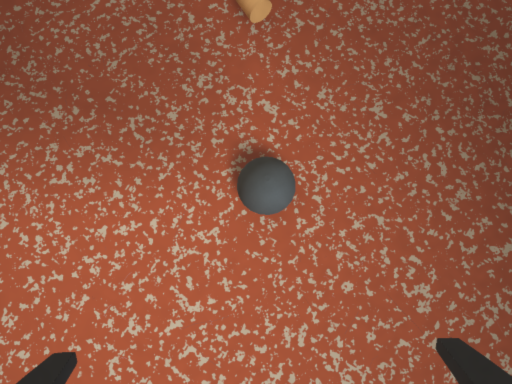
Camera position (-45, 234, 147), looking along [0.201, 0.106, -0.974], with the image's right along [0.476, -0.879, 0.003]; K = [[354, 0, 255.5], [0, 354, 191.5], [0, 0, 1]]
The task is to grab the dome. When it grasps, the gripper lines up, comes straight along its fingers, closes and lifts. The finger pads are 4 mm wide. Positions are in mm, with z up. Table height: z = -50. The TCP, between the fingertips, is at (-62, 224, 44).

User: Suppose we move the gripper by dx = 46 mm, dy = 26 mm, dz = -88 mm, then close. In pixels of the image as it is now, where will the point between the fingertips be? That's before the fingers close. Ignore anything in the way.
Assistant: (254, 212)

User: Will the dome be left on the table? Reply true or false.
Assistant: true
